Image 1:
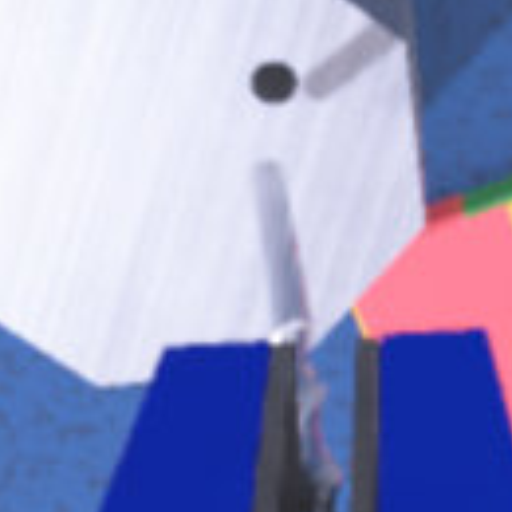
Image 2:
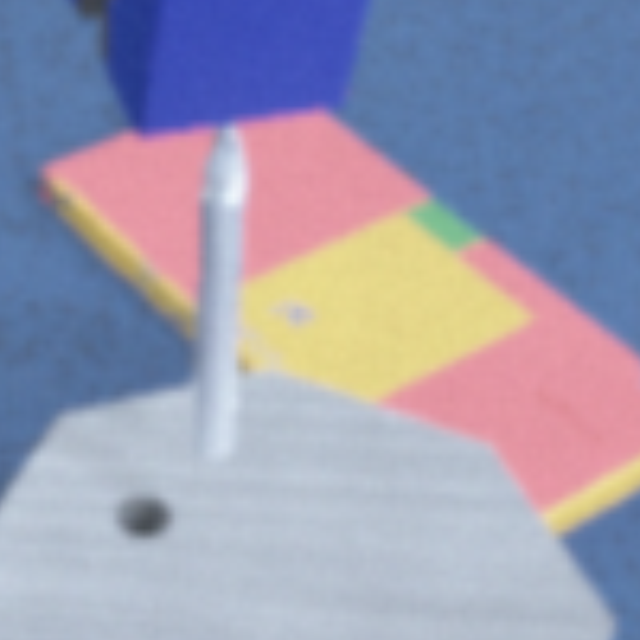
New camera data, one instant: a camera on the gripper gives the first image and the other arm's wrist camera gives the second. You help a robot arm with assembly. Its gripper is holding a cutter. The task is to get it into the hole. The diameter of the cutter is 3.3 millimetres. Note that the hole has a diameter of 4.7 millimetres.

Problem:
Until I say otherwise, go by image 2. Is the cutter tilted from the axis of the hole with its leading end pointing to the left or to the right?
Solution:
Right

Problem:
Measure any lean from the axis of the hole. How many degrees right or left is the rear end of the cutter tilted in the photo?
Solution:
3.9° left.

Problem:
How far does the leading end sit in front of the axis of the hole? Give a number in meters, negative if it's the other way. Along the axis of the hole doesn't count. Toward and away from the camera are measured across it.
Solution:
-0.0016

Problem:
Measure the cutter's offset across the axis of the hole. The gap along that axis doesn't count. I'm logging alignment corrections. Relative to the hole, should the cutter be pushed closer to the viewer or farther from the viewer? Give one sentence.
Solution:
It should be pushed closer to the viewer.

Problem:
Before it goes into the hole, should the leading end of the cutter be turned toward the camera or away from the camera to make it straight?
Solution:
away

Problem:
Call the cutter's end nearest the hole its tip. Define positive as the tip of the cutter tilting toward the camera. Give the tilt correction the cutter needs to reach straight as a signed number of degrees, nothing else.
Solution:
-9.1

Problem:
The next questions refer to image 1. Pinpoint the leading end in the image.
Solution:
[266, 173]

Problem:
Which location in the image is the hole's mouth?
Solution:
[274, 82]

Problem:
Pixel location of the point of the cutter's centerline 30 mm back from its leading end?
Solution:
[304, 399]

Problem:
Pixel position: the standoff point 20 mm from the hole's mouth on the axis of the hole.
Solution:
[255, 207]

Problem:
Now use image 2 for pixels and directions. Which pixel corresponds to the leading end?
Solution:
[212, 450]

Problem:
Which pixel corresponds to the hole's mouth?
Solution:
[143, 516]

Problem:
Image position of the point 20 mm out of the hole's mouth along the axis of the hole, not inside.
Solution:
[160, 338]

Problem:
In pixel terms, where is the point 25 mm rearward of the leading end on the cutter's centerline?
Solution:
[223, 170]

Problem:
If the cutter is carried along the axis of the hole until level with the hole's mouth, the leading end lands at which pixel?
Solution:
[204, 509]

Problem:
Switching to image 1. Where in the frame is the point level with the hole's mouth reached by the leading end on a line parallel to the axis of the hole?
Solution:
[272, 131]
